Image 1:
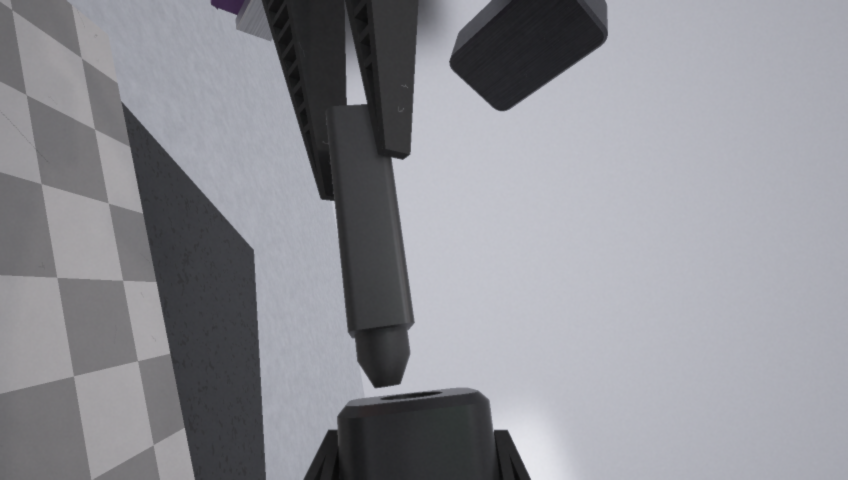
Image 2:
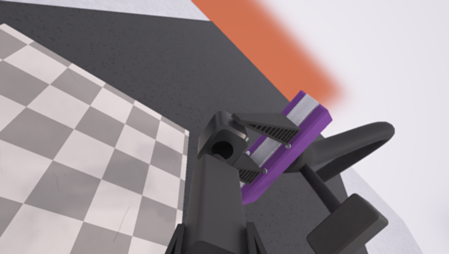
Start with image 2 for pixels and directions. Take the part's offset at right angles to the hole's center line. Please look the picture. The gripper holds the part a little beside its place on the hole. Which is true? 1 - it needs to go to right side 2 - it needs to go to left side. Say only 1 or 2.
1
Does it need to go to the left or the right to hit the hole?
right
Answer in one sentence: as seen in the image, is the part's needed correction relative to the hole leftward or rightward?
Its needed correction is rightward.
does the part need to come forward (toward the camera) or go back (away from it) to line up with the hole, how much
forward, 3.2 mm
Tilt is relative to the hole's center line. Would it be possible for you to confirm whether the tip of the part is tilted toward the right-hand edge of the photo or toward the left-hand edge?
It is tilted toward the right-hand edge.
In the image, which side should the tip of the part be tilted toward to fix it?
Left
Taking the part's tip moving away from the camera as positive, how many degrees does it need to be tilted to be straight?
2°
